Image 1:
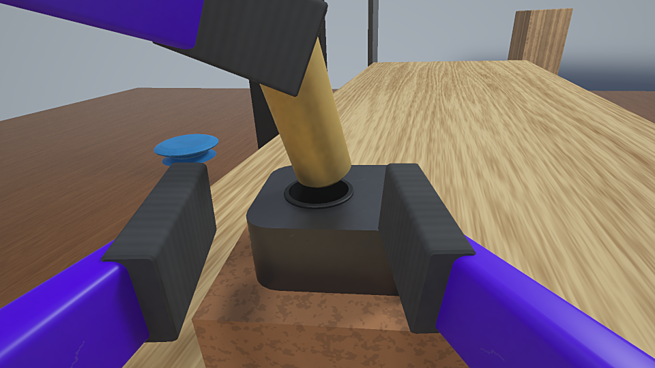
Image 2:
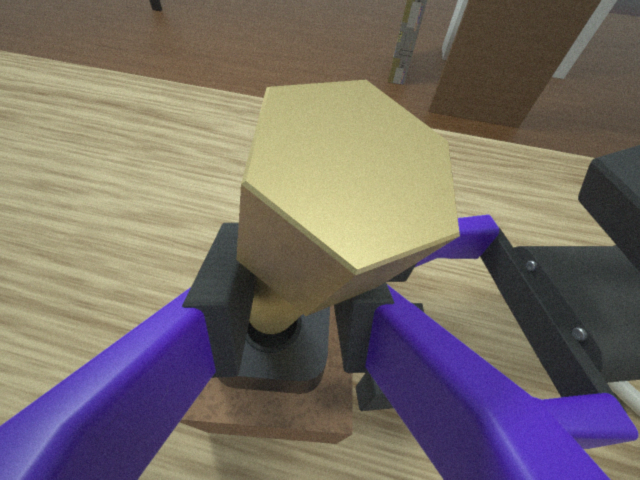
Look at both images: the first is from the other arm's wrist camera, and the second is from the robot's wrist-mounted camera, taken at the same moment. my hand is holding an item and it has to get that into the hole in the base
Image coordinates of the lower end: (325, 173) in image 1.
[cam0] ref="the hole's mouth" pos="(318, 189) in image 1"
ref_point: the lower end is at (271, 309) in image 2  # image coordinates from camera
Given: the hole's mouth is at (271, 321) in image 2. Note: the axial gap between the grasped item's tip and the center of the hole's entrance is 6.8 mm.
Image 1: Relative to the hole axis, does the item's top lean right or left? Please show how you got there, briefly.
Lower end at (325, 173)
30 mm back along its center line: (301, 101)
If it were straight, that would be at (321, 93)
The difference has a component of 19.6 px left
At about 2.97 px/mm, that's 19.6 / 2.97 = 6.6 mm
Its top leans asin(6.6 / 30) = 13° that way, so its lower end points right
Answer: Left
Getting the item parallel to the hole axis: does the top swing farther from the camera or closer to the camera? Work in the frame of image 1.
Farther
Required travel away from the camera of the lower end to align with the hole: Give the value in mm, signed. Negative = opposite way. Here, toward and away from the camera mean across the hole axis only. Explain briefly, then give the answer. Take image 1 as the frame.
Image 1: lower end at (325, 173), hole at (318, 189)
Image 2: lower end at (271, 309), hole at (271, 321)
Let g be the gap along the axis, d the offset away from image 1's camera, and s the offset to the right in image 1
s ≈ 2.8 mm
In image 1 it looks 6.1 mm out along the axis: 0.9 g + 0.44 d - 0.01 s = 6.1
In image 2 it looks 0.6 mm across the axis (right is positive): -0.98 d + 0.19 s = 0.6
Solving: g = 6.8 mm, d = -0.1 mm
Answer: 0.1
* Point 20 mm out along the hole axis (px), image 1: (315, 140)
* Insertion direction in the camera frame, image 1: [0.04, 0.90, 0.43]
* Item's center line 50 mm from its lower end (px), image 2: (291, 275)
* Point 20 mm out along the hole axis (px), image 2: (268, 302)
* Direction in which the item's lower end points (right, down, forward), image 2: [-0.26, 0.40, 0.88]
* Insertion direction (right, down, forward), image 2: [-0.05, 0.60, 0.80]
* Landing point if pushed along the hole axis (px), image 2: (272, 316)
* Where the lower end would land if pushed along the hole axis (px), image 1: (325, 189)
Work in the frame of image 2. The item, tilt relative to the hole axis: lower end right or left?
Left
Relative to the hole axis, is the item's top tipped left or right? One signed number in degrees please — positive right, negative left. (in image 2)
9
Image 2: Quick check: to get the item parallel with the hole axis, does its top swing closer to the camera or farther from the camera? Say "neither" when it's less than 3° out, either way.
Farther
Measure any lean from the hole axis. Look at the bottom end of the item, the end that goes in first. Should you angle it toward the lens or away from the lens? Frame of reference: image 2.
toward
